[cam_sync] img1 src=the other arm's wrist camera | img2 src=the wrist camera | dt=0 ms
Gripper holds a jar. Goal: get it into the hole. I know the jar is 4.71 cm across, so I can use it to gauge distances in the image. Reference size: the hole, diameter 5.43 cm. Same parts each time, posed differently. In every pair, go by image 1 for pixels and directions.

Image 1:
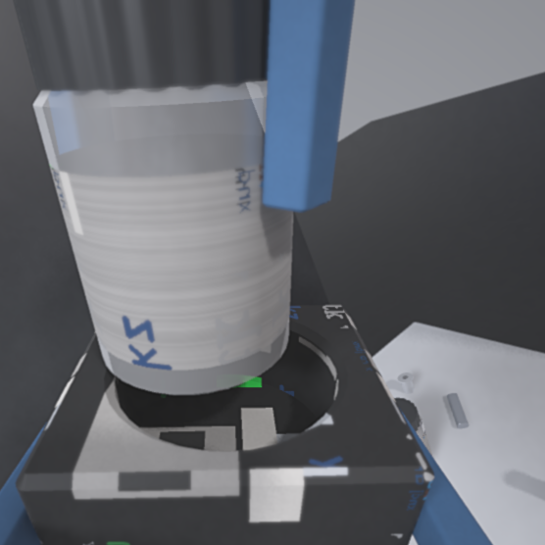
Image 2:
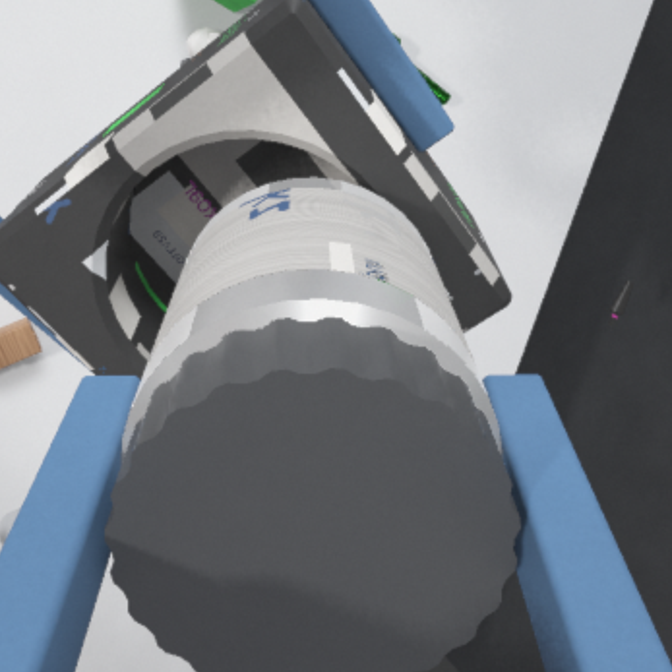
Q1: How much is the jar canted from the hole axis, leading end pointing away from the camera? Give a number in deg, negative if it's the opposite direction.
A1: 2
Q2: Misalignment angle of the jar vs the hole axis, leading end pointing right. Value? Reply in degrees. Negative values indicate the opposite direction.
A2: 2
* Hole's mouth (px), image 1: (226, 363)
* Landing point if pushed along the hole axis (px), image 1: (197, 346)

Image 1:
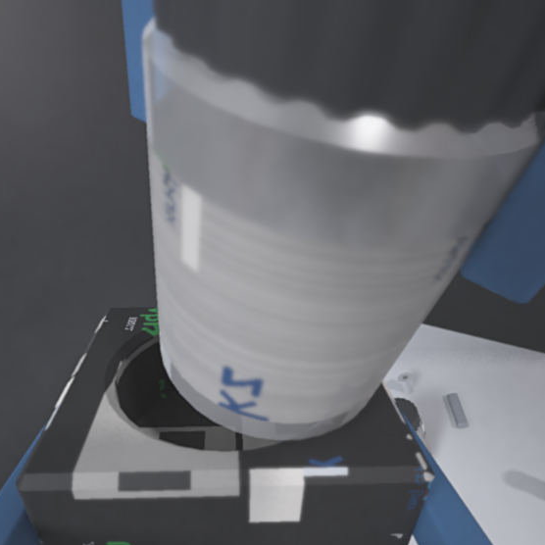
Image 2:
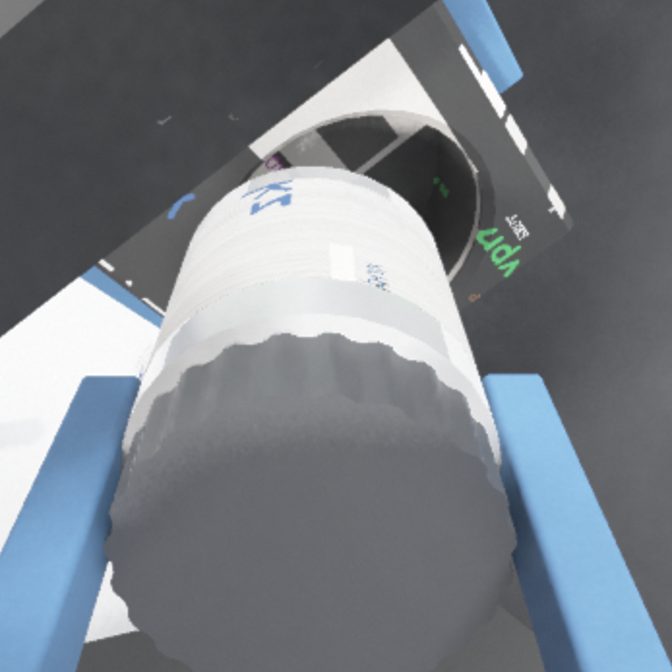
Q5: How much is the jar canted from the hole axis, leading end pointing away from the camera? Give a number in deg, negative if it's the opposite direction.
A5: 19
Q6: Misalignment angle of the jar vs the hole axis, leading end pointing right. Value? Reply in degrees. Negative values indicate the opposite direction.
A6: -7
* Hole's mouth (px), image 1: (226, 363)
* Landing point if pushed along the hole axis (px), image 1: (267, 380)

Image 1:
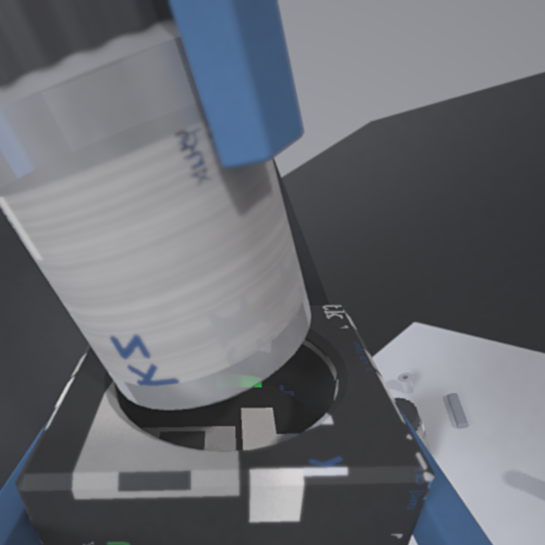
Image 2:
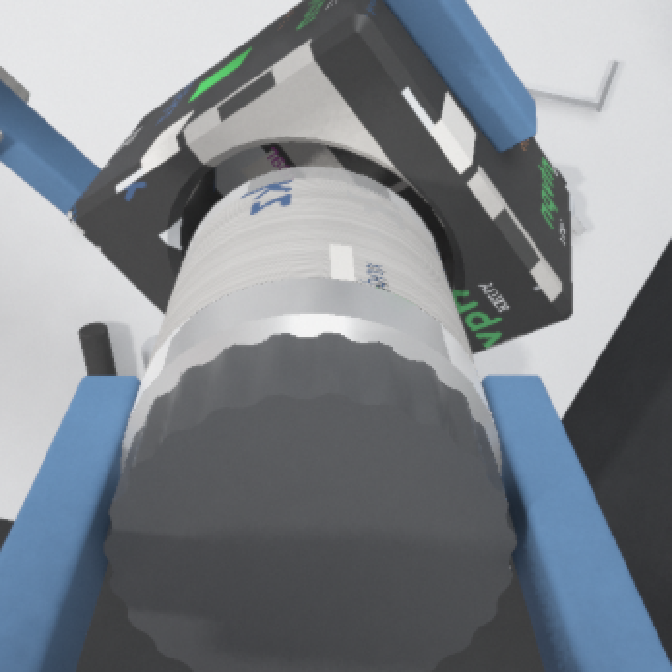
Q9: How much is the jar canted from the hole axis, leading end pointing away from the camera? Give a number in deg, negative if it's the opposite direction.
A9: 3
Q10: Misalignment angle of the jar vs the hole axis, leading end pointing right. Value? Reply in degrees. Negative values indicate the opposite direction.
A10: 18
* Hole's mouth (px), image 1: (226, 363)
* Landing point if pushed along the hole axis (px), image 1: (214, 366)

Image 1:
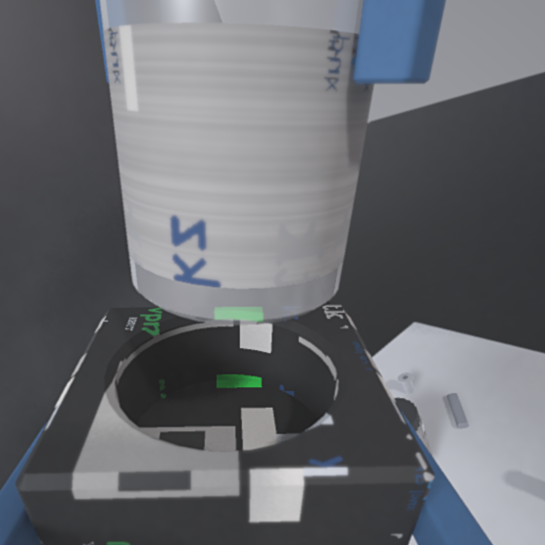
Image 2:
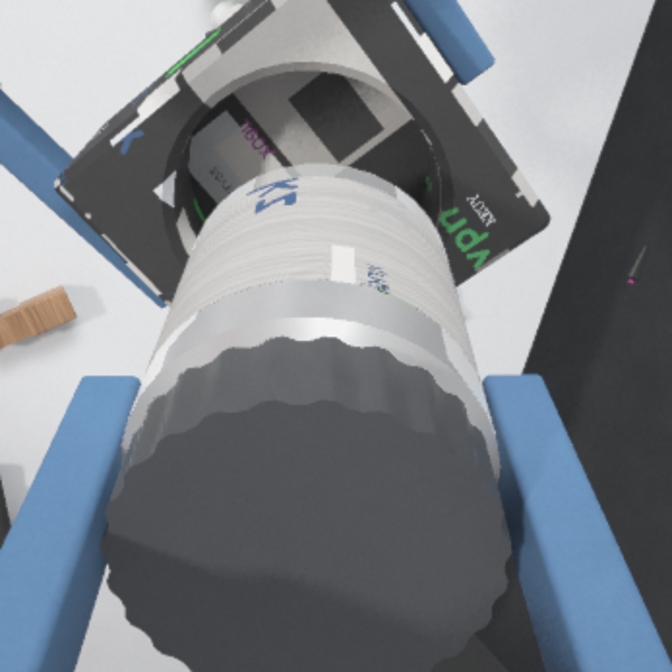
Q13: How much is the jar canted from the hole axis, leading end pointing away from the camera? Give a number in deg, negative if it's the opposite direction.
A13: 0
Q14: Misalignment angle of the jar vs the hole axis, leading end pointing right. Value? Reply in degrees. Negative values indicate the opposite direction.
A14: -2
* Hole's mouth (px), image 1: (226, 363)
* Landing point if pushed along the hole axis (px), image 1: (236, 349)

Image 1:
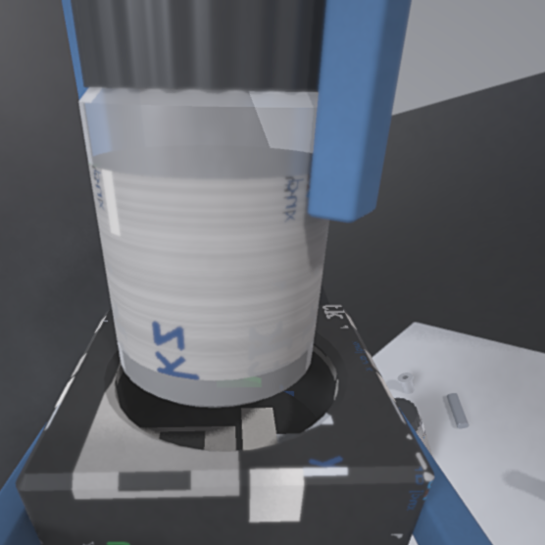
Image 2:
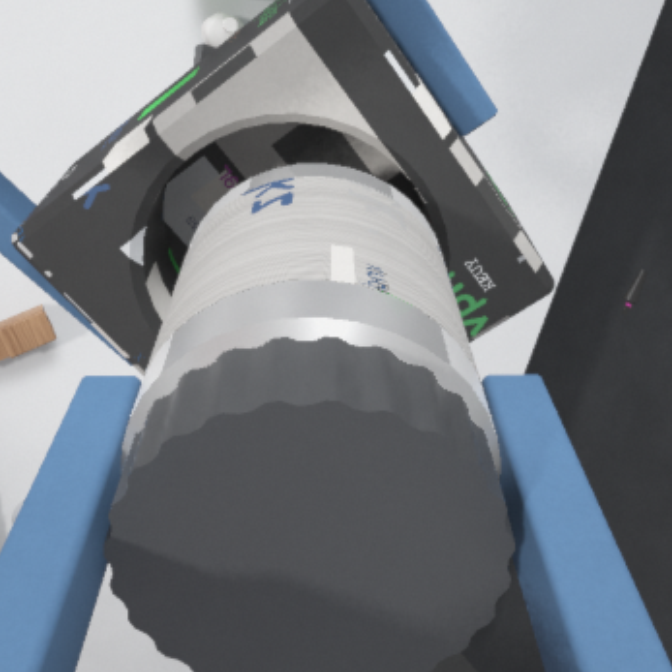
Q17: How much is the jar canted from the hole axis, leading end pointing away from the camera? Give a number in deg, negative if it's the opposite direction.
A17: -1
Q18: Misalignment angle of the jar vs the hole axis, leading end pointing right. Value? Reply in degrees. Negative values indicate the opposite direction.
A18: -1
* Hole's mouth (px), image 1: (226, 363)
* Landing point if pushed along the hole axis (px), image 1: (217, 354)

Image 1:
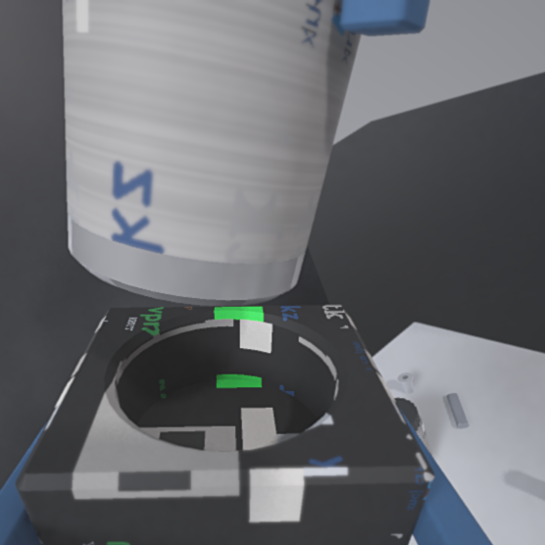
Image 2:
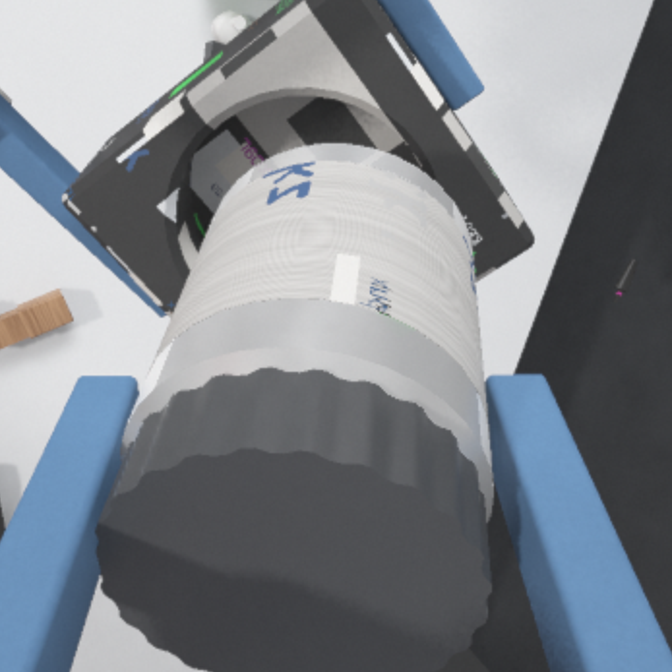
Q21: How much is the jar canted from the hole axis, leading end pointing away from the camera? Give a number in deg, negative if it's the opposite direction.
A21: -3
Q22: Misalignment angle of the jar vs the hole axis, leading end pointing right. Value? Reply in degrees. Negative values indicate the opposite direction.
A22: -10
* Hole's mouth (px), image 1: (226, 363)
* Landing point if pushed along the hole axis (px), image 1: (194, 362)
